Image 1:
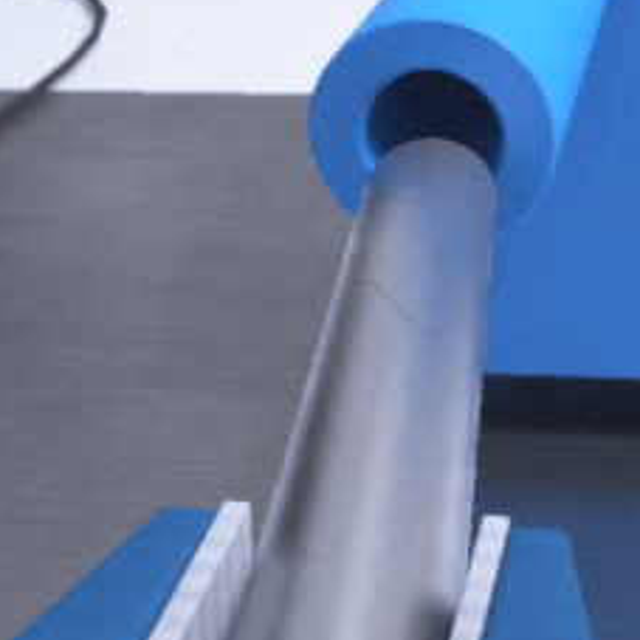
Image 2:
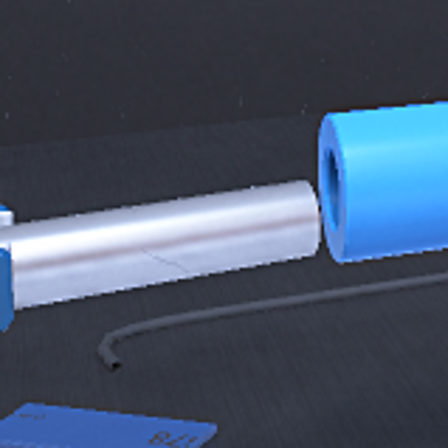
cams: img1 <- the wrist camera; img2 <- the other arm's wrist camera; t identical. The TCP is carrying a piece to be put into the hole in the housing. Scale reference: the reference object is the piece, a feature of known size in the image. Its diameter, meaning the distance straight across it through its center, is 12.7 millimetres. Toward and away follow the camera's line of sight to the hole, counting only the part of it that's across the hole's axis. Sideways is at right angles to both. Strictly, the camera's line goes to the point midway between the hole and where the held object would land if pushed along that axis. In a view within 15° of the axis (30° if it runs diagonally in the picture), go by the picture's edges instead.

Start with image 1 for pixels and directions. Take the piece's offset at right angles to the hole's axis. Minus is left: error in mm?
2.7 mm

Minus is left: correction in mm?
-2.7 mm

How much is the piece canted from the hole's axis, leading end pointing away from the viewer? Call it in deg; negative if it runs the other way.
5

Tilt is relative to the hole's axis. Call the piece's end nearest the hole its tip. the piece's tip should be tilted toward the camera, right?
yes

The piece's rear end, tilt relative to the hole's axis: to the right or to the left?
right

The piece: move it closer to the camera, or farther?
Closer
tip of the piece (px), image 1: [430, 199]
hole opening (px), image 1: [431, 136]
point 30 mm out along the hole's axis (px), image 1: [330, 321]
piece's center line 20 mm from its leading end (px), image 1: [407, 324]
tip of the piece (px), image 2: [307, 217]
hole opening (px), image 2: [331, 188]
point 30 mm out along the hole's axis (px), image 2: [148, 210]
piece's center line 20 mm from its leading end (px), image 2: [189, 237]
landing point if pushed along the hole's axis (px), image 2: [332, 214]
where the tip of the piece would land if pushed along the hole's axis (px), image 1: [441, 176]
